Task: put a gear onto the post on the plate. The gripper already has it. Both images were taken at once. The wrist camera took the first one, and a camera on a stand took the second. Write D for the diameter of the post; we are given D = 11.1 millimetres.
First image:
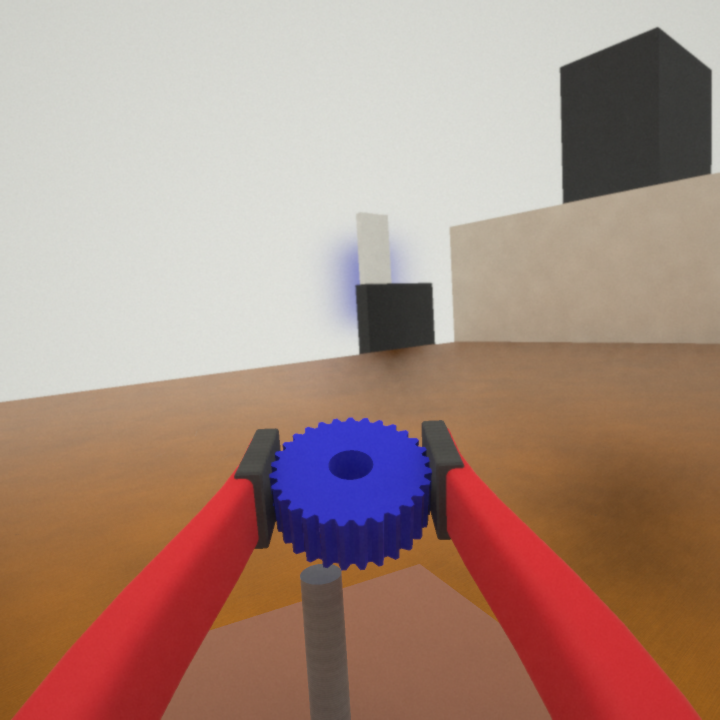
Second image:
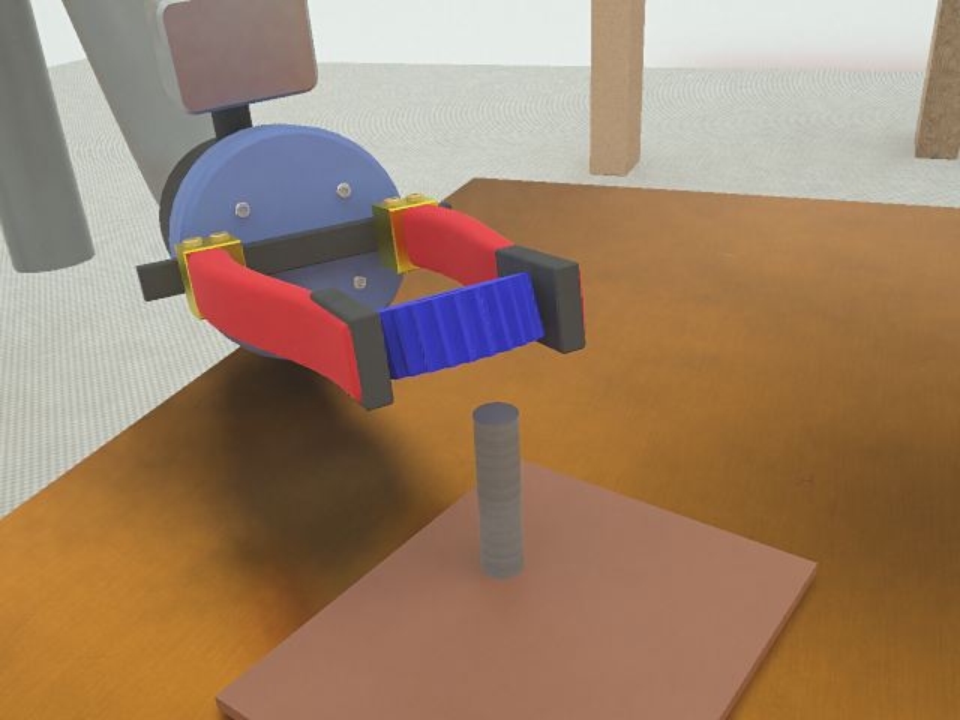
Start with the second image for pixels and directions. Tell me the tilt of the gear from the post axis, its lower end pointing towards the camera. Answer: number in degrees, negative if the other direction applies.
+20.8
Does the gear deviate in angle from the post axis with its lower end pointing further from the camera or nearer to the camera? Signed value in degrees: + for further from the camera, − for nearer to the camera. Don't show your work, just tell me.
-20.8
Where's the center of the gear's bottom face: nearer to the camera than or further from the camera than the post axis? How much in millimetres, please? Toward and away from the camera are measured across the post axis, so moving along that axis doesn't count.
4.6 mm nearer
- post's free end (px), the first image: (320, 573)
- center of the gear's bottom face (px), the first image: (352, 506)
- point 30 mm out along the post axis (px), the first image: (313, 464)
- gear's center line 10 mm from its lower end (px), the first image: (351, 477)
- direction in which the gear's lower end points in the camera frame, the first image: [0.02, 0.87, 0.49]
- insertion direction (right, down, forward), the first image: [0.06, 0.99, 0.10]
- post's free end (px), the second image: (495, 413)
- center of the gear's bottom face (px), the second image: (456, 357)
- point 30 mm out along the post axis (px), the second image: (490, 297)
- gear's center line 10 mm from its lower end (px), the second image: (445, 313)
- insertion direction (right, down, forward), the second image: [0.05, 0.88, 0.47]
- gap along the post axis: 17.9 mm
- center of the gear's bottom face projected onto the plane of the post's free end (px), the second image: (460, 425)
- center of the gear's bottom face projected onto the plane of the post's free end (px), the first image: (356, 570)
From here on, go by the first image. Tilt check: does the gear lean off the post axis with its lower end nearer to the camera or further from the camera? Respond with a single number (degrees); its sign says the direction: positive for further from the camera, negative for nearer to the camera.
+23.7
